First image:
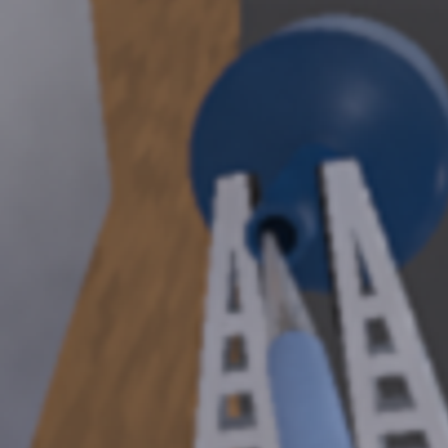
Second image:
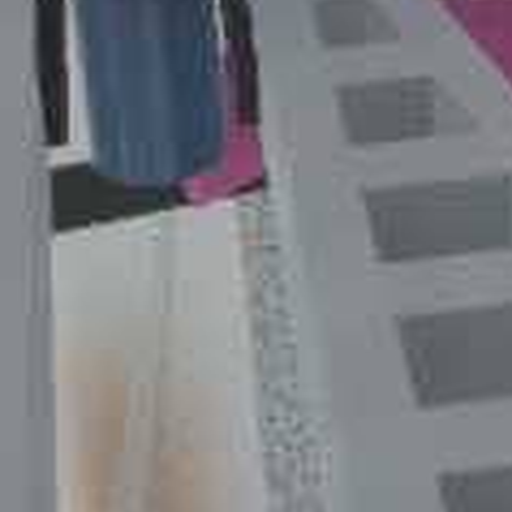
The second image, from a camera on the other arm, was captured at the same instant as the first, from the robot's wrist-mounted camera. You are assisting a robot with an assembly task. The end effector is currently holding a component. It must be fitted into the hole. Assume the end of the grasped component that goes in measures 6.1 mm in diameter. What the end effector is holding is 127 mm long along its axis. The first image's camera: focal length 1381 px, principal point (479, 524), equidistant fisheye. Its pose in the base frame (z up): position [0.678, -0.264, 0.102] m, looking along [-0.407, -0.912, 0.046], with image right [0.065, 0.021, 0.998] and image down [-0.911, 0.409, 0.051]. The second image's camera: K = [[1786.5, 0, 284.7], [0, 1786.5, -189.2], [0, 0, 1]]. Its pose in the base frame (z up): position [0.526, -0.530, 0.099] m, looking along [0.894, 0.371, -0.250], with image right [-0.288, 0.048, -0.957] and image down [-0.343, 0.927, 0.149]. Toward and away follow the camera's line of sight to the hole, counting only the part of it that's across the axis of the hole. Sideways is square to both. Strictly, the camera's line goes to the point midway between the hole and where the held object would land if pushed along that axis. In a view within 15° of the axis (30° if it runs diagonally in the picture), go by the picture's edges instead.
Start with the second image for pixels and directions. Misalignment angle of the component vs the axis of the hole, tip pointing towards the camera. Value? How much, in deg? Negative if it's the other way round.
-2
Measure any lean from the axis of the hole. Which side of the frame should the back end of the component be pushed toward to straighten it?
Right
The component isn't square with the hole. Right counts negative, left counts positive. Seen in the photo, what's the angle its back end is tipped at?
11°
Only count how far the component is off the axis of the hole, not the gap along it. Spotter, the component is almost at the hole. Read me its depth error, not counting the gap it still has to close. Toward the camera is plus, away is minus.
-1.5 mm
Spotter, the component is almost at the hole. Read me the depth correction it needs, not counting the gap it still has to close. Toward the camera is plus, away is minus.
+1.5 mm
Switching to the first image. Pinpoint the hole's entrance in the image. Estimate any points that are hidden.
(275, 236)
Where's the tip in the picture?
(268, 238)
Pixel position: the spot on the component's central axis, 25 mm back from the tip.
(279, 287)
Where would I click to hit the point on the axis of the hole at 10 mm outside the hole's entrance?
(266, 253)
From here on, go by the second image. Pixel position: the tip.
(167, 220)
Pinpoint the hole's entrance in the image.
(160, 147)
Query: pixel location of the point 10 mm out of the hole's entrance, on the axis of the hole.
(173, 266)
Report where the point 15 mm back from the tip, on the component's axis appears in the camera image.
(148, 395)
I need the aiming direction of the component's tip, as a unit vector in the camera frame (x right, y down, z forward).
[0.12, -0.95, -0.30]
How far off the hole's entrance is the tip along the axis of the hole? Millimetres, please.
7.0 mm
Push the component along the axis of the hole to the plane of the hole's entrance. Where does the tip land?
(157, 136)
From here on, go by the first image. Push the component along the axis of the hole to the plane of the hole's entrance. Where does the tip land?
(275, 226)
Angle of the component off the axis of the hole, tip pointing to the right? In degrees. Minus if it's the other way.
-10
